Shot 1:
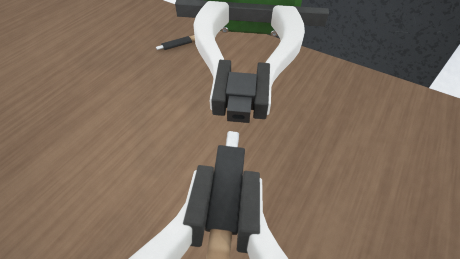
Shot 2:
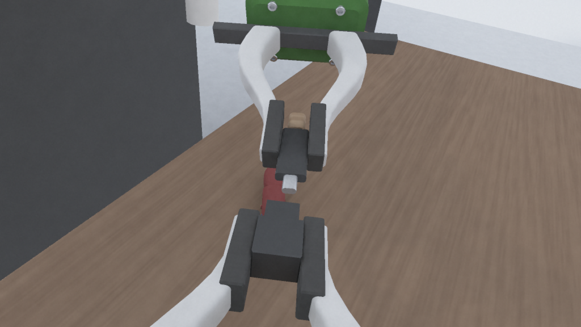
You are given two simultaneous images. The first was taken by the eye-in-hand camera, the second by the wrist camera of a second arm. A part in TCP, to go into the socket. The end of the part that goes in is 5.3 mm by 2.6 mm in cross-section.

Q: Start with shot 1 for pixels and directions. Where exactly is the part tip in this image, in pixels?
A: (233, 133)
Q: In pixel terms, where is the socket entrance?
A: (238, 116)
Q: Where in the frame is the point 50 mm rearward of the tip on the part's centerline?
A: (218, 251)
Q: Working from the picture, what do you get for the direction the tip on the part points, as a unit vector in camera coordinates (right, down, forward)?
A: [0.11, -0.81, 0.58]
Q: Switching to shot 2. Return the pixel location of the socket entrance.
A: (282, 210)
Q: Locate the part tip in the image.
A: (288, 191)
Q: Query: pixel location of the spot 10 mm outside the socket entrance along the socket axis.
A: (284, 192)
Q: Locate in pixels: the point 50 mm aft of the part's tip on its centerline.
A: (296, 125)
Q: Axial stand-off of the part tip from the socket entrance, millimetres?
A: 10.0 mm
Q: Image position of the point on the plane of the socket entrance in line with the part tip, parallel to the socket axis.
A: (286, 209)
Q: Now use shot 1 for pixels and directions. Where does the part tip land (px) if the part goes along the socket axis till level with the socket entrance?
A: (235, 115)
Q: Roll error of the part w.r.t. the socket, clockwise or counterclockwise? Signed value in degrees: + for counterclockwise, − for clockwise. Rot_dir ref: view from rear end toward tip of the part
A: -3
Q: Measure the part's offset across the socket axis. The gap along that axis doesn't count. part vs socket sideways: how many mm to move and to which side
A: 1.4 mm, right
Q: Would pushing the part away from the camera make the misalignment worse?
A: No
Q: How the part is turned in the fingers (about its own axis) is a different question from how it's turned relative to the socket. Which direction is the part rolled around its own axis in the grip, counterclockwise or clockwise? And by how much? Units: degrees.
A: 0 degrees
